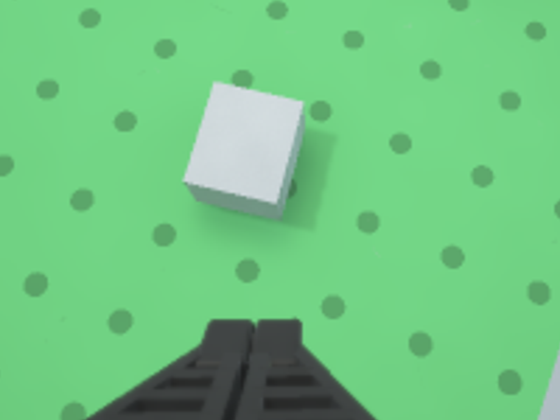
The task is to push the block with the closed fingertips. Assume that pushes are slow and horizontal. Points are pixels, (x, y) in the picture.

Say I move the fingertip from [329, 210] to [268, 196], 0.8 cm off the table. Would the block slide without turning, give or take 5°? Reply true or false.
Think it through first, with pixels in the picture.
In the picture, it goes mostly left.
The center of mass is at [248, 152]. Projected to the push's height, it's at [249, 157].
The push's line passes below the center of mass.
Pushing left, below the center of mass, turns it clockwise.
Answer: false
